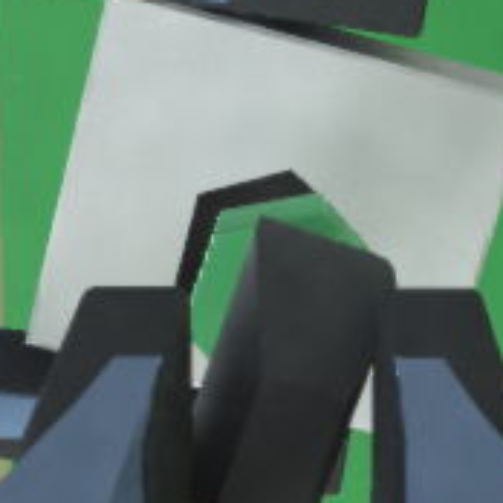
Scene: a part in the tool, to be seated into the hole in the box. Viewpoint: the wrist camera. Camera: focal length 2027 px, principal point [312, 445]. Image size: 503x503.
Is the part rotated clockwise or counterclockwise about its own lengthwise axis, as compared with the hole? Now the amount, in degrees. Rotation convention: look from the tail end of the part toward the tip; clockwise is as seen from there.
Clockwise, 4°

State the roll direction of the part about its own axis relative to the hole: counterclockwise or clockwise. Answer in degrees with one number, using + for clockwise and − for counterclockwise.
4

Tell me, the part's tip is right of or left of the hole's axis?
Right

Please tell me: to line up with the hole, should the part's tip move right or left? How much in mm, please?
Left, 2.1 mm

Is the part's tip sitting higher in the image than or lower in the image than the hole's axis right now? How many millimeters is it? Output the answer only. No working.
Higher, 0.3 mm

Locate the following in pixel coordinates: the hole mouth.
[266, 261]

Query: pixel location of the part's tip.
[287, 282]

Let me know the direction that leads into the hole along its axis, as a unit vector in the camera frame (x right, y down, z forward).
[0.00, -0.32, 0.95]

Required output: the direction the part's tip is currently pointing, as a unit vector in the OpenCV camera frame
[0.00, -0.32, 0.95]

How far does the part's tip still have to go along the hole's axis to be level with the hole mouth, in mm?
Unclear from nearly end-on: roughly 0 to 16 mm. A look from the side would settle it.

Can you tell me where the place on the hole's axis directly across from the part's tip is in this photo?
[264, 285]

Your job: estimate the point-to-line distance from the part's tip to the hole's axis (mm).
2.2 mm
